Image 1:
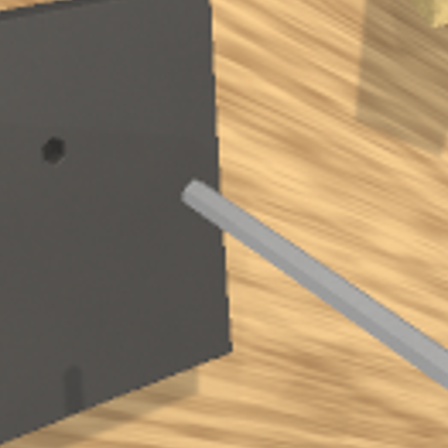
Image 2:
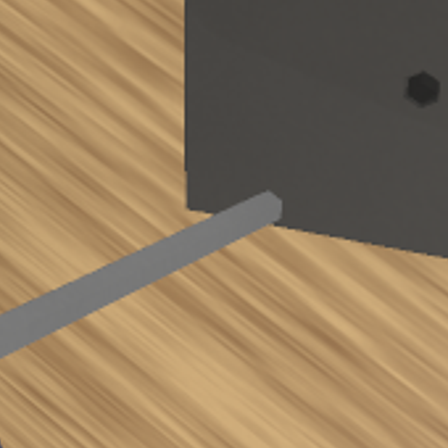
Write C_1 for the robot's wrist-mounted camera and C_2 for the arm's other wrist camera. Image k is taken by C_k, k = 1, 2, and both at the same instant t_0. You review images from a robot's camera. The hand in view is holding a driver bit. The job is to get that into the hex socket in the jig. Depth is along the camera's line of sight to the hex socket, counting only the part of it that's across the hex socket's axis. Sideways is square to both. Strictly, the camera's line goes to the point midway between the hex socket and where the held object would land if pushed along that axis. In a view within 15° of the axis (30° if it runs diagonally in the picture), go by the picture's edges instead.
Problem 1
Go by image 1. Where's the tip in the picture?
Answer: [193, 191]
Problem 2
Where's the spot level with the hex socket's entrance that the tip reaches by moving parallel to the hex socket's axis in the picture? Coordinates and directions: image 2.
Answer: [421, 90]
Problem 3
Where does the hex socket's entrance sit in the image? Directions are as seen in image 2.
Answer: [421, 89]
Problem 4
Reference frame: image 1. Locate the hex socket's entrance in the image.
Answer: [54, 151]
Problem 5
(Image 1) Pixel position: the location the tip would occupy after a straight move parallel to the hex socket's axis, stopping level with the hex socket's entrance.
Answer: [54, 150]
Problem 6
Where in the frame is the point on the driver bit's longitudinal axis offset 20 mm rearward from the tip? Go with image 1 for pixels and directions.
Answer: [305, 269]
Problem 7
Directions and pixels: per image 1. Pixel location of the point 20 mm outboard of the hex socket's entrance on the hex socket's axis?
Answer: [141, 177]
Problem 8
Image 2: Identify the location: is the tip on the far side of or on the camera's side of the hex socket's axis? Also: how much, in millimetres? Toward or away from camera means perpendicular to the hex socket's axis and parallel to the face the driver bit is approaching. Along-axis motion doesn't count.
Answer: 0.1 mm to the far side
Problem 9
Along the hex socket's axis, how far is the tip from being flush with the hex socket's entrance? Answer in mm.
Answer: 30.1 mm
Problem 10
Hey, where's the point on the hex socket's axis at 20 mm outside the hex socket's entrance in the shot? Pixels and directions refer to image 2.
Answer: [323, 163]
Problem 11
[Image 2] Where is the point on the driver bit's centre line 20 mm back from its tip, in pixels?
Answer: [158, 260]
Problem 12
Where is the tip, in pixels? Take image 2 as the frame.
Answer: [267, 207]
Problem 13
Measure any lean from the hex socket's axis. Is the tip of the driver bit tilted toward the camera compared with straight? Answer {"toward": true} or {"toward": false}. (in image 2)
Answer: {"toward": false}
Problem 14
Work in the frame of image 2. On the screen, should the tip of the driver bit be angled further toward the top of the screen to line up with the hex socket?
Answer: Yes
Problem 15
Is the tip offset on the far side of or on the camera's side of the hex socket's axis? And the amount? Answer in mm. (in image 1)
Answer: 0.1 mm to the camera's side
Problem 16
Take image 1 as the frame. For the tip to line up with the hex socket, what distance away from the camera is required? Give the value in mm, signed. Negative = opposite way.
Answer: 0.1
